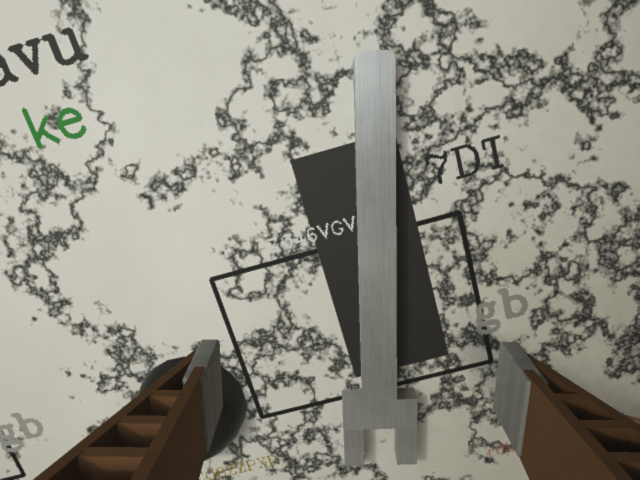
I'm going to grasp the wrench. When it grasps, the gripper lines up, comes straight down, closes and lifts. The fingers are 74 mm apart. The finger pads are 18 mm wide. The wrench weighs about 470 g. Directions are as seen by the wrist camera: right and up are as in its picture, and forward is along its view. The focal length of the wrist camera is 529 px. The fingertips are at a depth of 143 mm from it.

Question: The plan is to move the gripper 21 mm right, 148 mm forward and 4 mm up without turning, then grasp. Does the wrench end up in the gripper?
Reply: Yes.

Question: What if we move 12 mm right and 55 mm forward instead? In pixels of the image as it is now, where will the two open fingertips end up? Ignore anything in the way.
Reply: (279, 336) and (477, 337)

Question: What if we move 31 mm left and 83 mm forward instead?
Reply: (184, 324) and (357, 325)

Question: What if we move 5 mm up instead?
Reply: (221, 353) and (495, 356)

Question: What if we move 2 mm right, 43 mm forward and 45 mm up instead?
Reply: (250, 213) and (461, 215)

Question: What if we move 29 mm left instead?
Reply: (112, 373) and (386, 375)

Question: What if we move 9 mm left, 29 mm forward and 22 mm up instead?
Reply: (209, 283) and (436, 285)

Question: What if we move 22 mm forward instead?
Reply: (235, 355) and (471, 357)

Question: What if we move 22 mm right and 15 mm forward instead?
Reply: (305, 358) and (553, 361)
